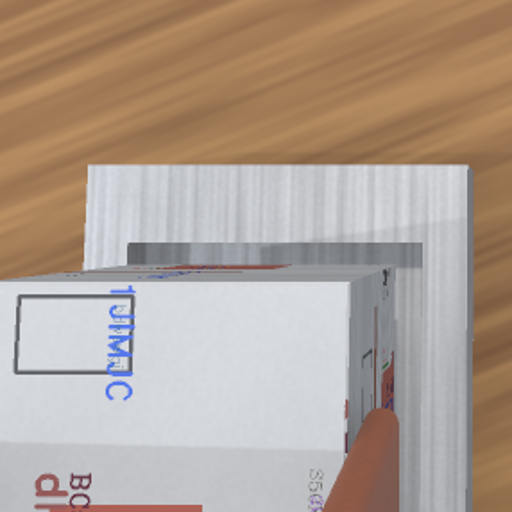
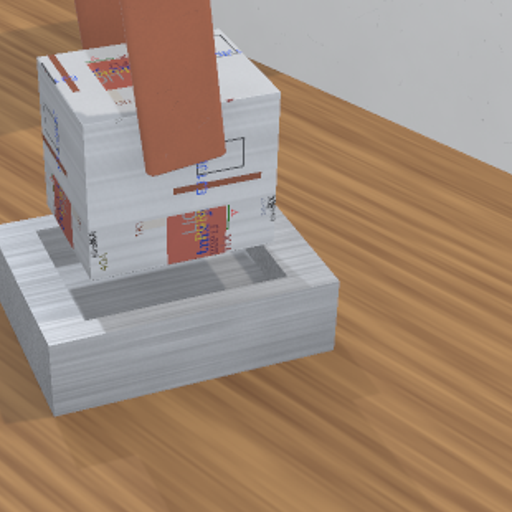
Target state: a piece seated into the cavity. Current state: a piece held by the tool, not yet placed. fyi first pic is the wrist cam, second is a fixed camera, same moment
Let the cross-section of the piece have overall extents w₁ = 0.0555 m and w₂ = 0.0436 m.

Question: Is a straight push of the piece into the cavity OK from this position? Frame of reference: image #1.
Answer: Yes. It's lined up and straight, so slide it straight in.
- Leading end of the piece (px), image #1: (256, 441)
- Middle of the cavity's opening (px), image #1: (270, 429)
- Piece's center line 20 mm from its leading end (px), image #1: (222, 469)
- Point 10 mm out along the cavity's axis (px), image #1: (256, 441)
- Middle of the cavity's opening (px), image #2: (158, 253)
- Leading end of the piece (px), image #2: (158, 224)
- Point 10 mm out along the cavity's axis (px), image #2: (158, 224)
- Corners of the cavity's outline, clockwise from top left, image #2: (35, 230), (222, 194), (287, 276), (84, 320)
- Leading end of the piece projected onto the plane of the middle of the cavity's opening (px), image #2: (158, 253)
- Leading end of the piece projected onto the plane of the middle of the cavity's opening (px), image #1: (270, 429)
